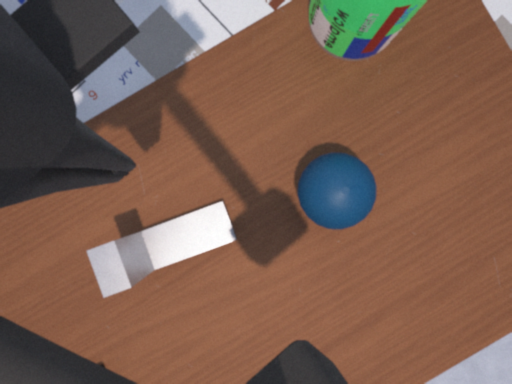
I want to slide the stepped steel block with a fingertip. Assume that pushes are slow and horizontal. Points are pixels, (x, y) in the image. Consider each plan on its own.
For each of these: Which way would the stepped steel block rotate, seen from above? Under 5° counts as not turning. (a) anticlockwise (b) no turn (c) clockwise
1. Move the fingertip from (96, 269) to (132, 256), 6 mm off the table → b
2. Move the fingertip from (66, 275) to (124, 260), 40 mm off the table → b
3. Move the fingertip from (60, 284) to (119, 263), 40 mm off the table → b
